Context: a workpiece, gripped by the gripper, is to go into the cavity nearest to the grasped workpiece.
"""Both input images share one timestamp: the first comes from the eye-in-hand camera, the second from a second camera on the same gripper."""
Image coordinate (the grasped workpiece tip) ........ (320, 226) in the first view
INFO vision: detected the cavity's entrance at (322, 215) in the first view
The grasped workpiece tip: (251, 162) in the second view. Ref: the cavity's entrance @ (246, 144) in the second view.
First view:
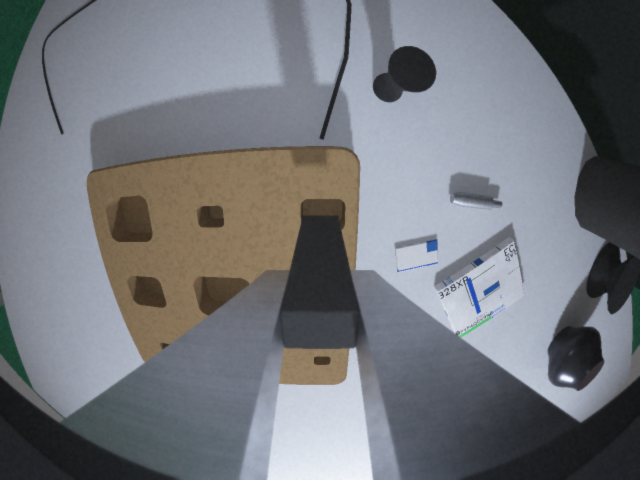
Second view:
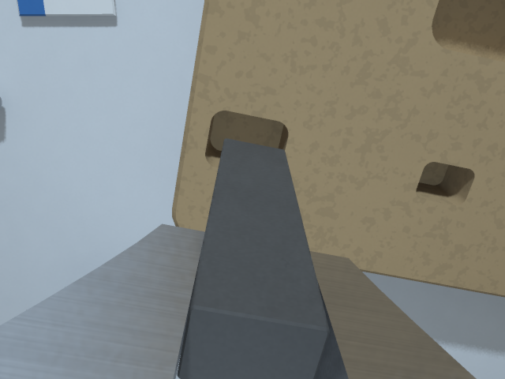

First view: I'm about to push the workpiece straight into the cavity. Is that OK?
Yes. It's lined up and straight, so push it straight in.
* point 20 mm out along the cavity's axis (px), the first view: (323, 226)
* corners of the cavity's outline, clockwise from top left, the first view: (300, 198), (345, 198), (344, 231), (301, 231)
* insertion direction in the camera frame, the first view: [0.00, -0.36, 0.93]
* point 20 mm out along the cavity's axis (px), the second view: (245, 164)
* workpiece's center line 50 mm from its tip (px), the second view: (251, 249)
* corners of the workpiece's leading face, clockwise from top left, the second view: (224, 137), (285, 149), (276, 187), (217, 175)
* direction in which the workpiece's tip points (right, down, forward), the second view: [0.00, -0.36, 0.93]
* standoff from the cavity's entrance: 18.9 mm
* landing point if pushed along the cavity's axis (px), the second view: (251, 144)
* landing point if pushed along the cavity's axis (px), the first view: (320, 215)

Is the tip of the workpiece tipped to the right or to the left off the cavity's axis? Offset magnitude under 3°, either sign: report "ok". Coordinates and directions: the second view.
ok
